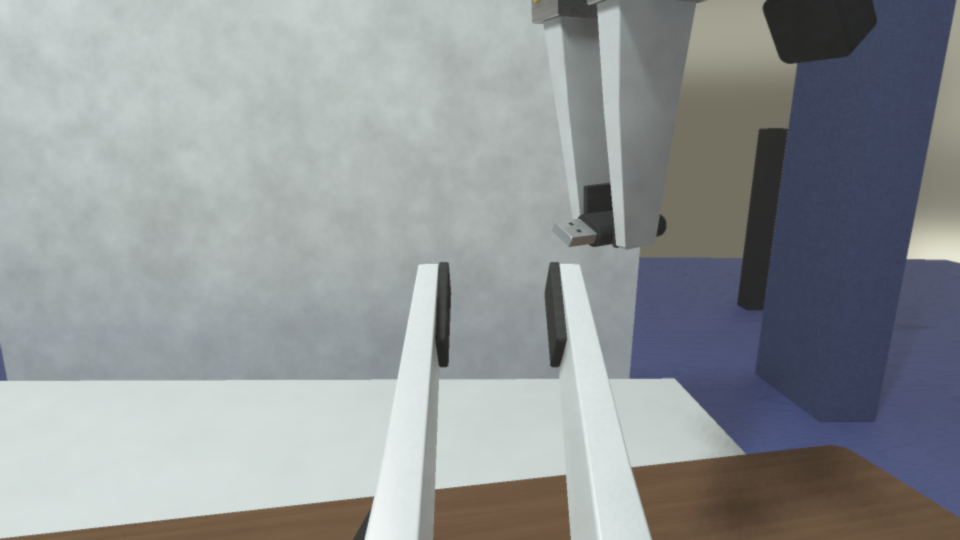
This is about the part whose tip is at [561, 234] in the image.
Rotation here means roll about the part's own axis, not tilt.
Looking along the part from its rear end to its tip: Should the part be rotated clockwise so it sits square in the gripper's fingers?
Yes
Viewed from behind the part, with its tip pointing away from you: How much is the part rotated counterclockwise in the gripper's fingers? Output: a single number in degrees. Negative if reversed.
23
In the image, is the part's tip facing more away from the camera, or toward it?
Toward
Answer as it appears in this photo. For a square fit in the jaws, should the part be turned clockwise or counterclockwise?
Counterclockwise
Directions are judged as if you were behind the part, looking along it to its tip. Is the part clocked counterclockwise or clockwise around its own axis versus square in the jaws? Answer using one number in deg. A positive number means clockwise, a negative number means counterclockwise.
-23
